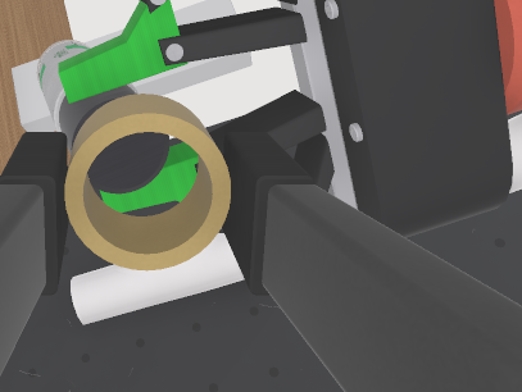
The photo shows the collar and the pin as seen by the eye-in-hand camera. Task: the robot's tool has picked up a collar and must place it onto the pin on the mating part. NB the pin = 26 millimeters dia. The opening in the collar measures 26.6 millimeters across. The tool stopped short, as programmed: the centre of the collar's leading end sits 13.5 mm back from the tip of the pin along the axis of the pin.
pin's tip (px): [122, 148]
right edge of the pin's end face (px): [164, 147]
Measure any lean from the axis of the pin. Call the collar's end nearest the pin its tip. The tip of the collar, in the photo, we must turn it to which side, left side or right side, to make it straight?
left
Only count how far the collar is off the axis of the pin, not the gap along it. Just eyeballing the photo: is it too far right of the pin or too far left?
It's too far right.
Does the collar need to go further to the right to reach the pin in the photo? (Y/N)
N
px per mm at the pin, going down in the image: 3.7
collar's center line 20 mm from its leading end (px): [147, 192]
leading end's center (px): [142, 164]
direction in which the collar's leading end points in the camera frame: [0.00, -0.27, 0.96]
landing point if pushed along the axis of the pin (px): [131, 149]
